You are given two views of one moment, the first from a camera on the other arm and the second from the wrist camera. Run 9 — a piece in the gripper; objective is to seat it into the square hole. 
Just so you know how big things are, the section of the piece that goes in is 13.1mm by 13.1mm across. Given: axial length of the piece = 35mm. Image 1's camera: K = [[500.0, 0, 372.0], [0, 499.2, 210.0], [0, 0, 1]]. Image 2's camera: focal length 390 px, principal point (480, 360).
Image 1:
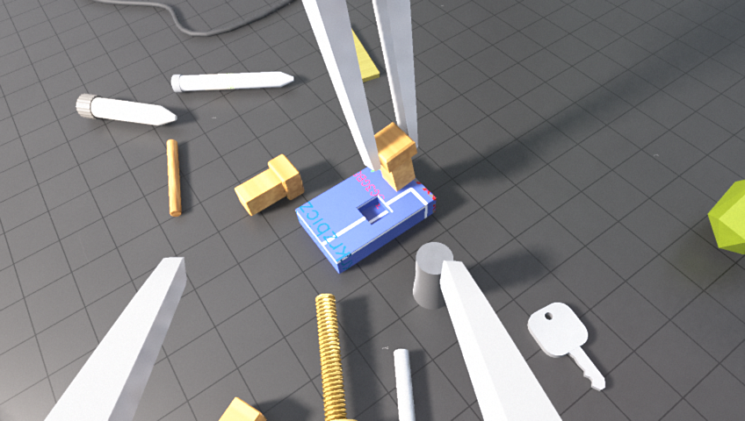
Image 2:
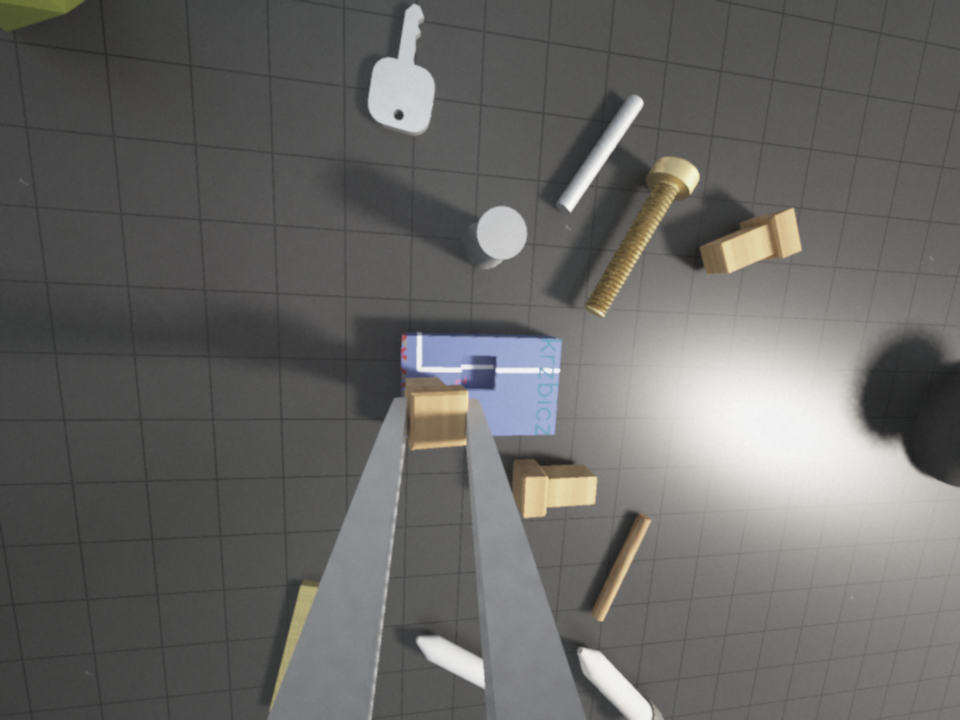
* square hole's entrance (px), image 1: (374, 209)
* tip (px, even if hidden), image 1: (399, 178)
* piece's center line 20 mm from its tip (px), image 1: (393, 157)
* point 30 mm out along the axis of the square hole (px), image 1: (370, 174)
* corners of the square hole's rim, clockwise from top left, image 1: (355, 207), (377, 194), (393, 211), (371, 225)
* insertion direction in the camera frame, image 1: [0.06, 0.57, 0.82]
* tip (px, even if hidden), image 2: (421, 393)
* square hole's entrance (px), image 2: (479, 373)
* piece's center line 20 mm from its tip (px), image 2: (431, 407)
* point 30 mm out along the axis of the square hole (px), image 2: (493, 391)
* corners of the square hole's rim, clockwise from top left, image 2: (461, 355), (497, 355), (495, 390), (460, 390)
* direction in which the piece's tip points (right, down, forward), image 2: [-0.31, -0.17, 0.94]
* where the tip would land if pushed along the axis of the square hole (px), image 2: (421, 392)
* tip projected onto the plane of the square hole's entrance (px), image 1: (399, 179)
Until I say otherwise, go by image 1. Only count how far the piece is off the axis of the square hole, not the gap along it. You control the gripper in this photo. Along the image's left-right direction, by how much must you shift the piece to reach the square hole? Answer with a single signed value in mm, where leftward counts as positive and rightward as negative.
+14.7 mm
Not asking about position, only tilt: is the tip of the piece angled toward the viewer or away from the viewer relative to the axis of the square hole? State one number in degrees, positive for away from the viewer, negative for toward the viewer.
5
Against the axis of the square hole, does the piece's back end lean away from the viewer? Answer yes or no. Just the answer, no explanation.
no
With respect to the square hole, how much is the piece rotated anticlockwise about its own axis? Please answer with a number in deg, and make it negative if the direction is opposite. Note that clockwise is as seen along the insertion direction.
0
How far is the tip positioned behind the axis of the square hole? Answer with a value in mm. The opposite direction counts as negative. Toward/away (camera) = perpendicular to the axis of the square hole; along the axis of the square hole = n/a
19.6
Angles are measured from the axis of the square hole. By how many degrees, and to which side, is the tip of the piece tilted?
7° to the right
